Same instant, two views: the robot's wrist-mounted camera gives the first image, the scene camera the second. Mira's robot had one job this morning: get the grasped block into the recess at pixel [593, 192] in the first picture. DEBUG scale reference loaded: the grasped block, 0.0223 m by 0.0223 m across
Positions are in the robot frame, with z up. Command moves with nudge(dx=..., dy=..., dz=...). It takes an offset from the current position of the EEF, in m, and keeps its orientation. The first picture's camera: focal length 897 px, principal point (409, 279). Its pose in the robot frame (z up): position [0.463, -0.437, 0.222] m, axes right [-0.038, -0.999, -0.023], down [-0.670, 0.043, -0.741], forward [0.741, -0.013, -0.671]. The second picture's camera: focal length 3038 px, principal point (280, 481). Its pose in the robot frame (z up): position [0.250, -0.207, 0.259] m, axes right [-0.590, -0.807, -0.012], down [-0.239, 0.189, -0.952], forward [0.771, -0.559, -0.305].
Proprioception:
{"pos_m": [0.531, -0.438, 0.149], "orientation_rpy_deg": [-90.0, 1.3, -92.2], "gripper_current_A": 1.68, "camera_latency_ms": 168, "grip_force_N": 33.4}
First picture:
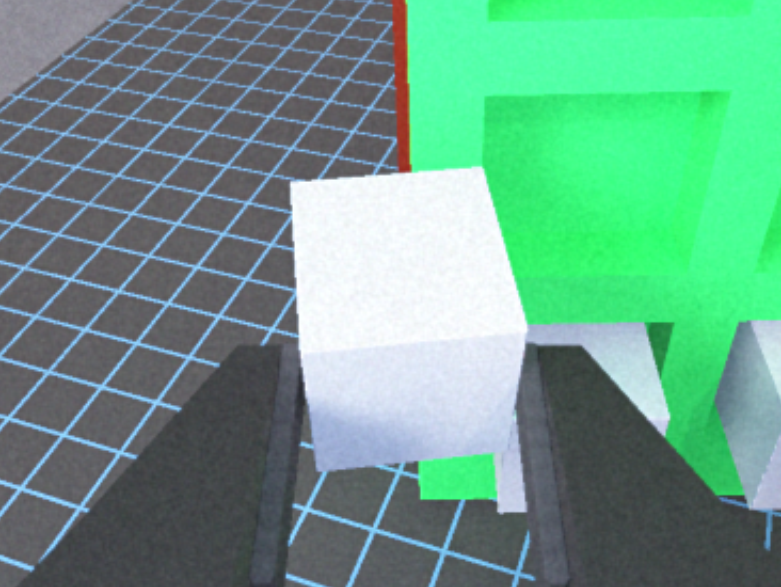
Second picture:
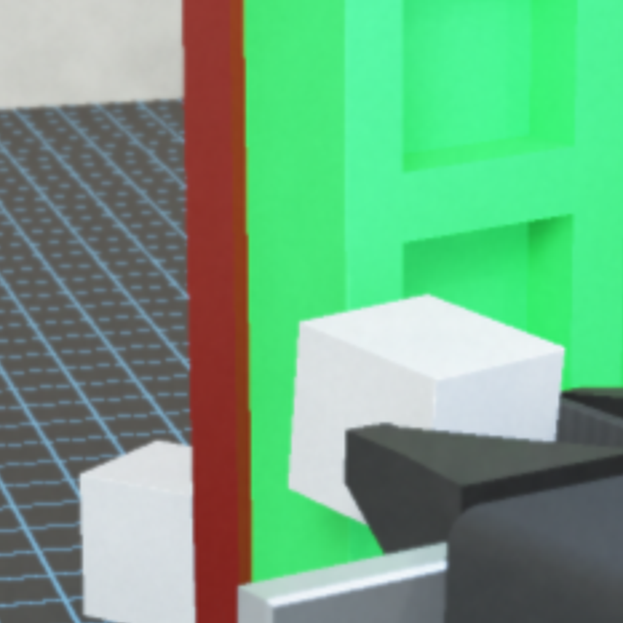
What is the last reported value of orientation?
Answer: [-90.0, 1.3, -92.2]
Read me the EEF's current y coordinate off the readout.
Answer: -0.438
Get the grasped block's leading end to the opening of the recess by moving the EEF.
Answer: nudge(dx=0.006, dy=-0.027, dz=0.002)
